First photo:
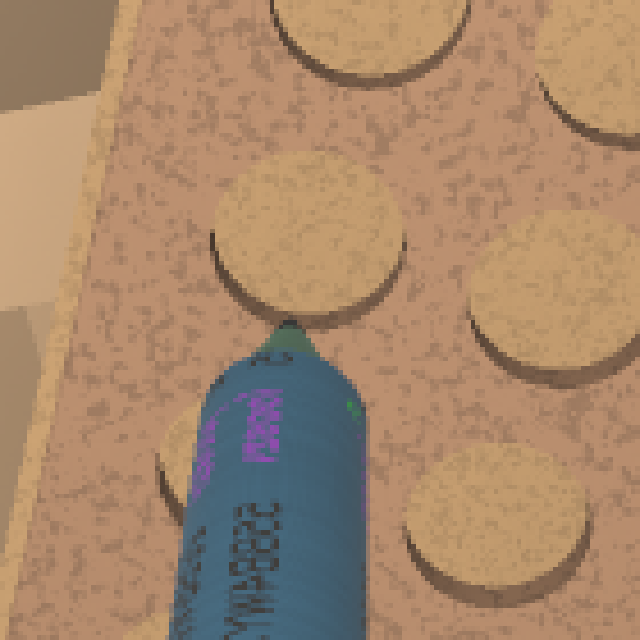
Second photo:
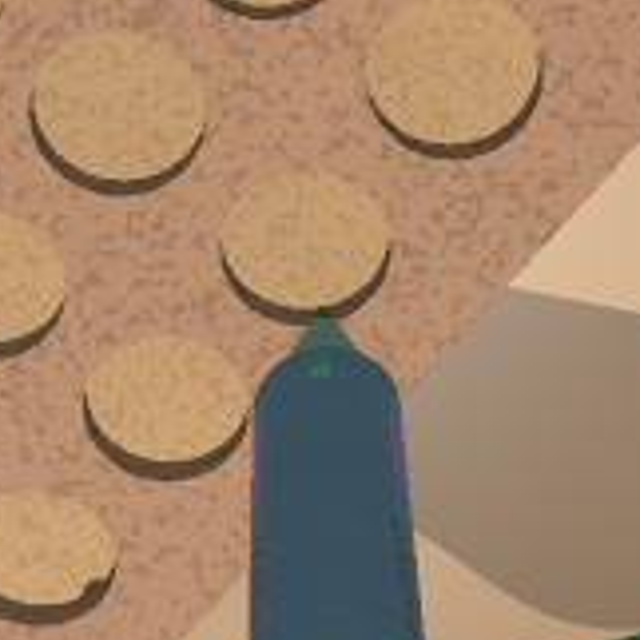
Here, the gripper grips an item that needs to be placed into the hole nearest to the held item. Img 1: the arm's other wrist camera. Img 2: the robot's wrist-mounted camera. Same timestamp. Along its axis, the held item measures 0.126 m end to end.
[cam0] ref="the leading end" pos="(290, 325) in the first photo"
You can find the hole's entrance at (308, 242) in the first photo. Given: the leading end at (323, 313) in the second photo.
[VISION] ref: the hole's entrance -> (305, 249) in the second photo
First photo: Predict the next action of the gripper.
It's lined up and straight, so guide it straight in.
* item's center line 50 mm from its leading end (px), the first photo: (273, 555)
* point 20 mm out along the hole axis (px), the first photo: (303, 313)
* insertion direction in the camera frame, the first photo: [0.05, -0.38, 0.92]
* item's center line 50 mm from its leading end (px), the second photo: (332, 536)
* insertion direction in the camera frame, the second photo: [-0.03, -0.44, 0.90]
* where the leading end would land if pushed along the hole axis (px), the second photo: (320, 244)
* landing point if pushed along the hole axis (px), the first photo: (295, 254)
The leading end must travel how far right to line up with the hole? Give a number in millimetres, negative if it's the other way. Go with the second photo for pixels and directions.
-2
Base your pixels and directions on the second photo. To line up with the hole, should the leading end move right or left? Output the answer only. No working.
left
